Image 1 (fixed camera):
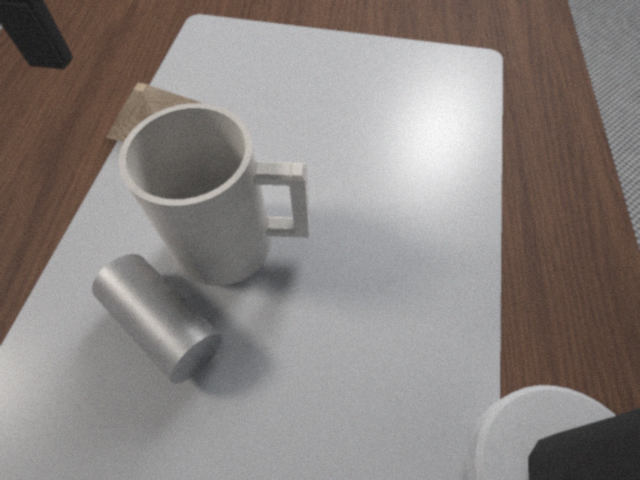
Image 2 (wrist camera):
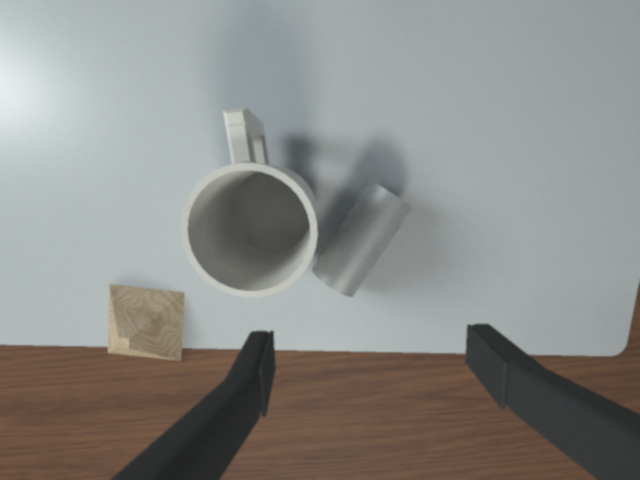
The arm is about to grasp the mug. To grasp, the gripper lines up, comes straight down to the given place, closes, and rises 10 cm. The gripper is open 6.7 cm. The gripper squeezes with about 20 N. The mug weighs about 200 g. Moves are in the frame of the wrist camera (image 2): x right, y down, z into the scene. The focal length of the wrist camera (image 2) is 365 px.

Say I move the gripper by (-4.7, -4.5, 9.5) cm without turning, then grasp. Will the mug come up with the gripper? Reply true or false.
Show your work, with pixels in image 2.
Open fingertips: (218, 229) and (327, 226)
Their height above the table: 5.5 cm
Way in: a finger hits the mug at (195, 255).
Answer: false

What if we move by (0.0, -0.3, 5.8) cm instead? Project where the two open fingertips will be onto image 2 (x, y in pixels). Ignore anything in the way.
(289, 309) and (420, 305)

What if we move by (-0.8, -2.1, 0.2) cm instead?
(253, 290) and (442, 284)

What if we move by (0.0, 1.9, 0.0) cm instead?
(274, 402) and (465, 396)

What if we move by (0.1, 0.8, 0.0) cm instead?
(277, 373) and (467, 367)

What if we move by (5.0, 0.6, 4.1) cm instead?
(392, 336) and (537, 331)

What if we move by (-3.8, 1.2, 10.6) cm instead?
(235, 318) and (339, 315)

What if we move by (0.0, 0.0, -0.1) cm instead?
(274, 350) and (466, 344)
